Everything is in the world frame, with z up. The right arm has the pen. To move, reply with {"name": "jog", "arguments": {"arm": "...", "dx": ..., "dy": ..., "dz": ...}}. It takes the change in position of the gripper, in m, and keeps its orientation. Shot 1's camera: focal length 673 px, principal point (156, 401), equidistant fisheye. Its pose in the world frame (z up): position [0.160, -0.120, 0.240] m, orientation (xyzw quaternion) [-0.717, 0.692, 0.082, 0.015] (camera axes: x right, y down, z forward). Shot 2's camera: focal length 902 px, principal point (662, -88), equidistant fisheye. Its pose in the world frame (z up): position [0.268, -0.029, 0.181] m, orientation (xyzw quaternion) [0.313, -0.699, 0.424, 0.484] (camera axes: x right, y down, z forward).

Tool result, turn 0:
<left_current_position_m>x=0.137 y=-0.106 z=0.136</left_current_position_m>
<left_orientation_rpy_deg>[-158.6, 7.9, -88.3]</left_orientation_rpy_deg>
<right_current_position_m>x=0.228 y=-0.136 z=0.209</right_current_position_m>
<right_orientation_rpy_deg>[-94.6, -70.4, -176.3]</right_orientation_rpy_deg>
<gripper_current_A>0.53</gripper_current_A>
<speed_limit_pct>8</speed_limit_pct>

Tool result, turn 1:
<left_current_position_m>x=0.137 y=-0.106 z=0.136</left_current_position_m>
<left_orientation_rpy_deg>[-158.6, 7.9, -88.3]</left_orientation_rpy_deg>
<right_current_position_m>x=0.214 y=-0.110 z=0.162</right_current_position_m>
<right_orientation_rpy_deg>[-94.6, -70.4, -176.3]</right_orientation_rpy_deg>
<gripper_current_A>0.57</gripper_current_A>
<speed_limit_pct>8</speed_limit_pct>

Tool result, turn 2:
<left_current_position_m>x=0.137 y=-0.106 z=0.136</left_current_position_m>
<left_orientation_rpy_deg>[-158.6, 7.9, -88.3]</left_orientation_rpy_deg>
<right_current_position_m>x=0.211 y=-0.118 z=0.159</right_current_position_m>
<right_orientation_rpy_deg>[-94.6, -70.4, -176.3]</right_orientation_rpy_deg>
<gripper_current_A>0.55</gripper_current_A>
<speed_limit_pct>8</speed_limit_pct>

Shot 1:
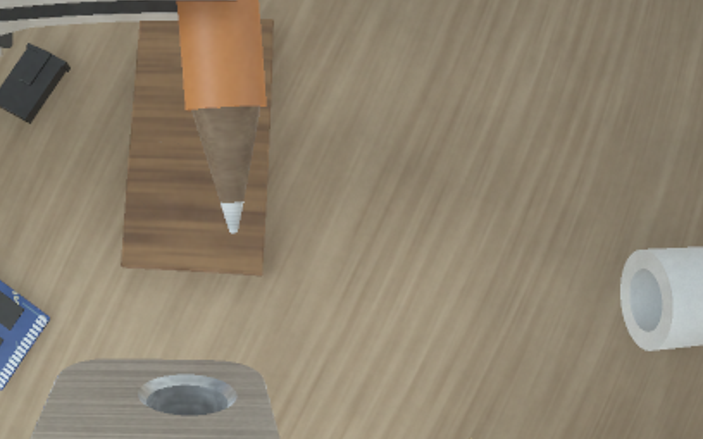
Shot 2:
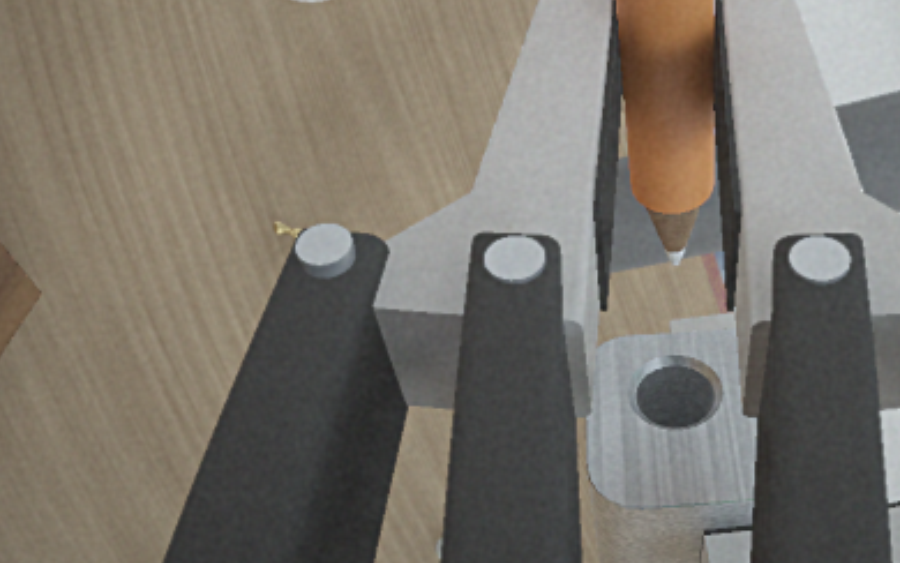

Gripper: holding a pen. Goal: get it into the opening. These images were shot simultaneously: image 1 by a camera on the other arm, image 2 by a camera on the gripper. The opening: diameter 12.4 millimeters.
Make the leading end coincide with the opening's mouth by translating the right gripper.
{"name": "jog", "arguments": {"arm": "right", "dx": -0.023, "dy": 0.006, "dz": -0.008}}
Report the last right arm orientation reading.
[-94.6, -70.4, -176.3]
